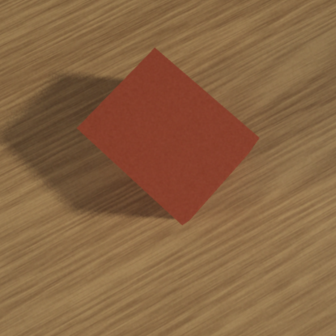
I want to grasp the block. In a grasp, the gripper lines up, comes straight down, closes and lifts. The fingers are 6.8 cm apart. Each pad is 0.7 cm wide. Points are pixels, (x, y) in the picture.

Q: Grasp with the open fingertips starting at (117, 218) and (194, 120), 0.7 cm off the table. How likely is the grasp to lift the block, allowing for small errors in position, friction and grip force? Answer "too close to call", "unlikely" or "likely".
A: unlikely
